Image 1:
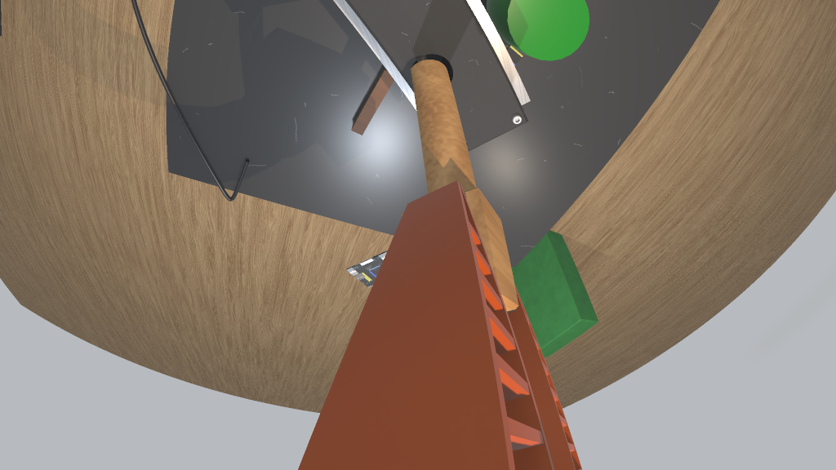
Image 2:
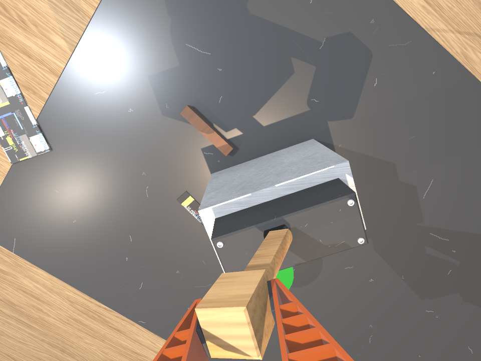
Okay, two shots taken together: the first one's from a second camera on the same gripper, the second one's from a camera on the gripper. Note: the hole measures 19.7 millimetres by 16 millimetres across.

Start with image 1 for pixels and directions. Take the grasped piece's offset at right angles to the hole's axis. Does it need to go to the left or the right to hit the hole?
right
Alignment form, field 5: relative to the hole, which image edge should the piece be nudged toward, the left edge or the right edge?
Right edge
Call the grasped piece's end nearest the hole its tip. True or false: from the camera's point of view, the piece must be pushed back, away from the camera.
True
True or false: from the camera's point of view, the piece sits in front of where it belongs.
True
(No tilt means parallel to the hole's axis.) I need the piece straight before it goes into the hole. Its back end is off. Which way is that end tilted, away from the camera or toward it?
Away from the camera.
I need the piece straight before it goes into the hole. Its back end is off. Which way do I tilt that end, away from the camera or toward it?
Toward the camera.
